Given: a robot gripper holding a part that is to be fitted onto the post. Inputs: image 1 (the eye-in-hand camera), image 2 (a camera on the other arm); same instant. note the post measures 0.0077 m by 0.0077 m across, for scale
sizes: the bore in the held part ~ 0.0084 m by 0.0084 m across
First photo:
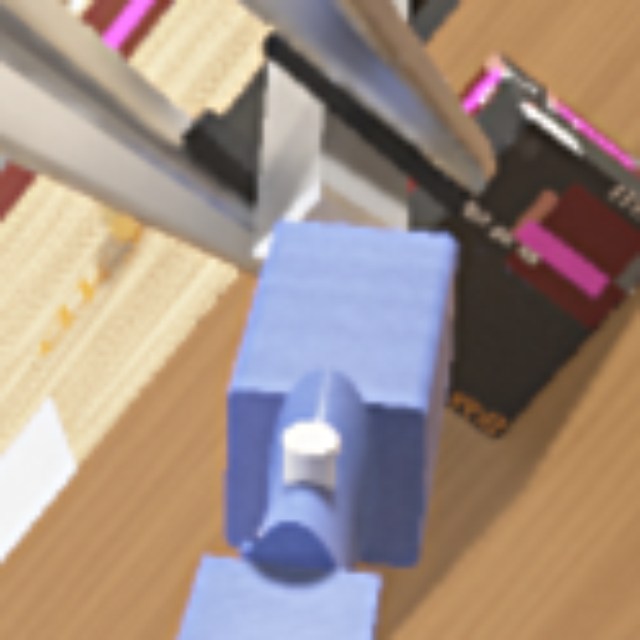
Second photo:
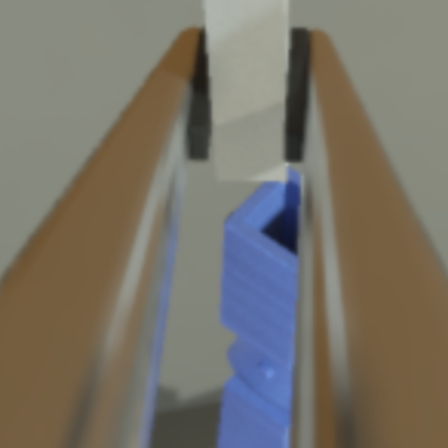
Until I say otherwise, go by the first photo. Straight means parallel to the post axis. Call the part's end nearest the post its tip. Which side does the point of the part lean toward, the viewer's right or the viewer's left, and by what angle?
The viewer's right, 6°

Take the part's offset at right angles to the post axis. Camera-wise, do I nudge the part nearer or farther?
farther

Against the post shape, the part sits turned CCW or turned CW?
CCW

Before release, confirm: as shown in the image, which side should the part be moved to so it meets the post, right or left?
Left

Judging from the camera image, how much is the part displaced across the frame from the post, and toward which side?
2.3 mm toward the right

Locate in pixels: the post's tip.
(329, 251)

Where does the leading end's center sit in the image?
(362, 302)

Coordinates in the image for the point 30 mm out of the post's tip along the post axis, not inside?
(317, 516)

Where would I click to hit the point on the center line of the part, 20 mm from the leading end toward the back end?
(322, 485)

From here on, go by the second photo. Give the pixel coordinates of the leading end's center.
(292, 216)

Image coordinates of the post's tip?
(253, 155)

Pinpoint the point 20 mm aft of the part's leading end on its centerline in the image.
(283, 317)

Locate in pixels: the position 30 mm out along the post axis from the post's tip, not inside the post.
(259, 296)

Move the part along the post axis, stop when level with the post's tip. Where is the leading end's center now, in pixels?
(291, 157)

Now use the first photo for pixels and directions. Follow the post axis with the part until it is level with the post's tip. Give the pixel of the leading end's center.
(365, 208)

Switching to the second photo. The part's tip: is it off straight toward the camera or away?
Away, by 5°.

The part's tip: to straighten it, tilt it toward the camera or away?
Toward, by 5°.
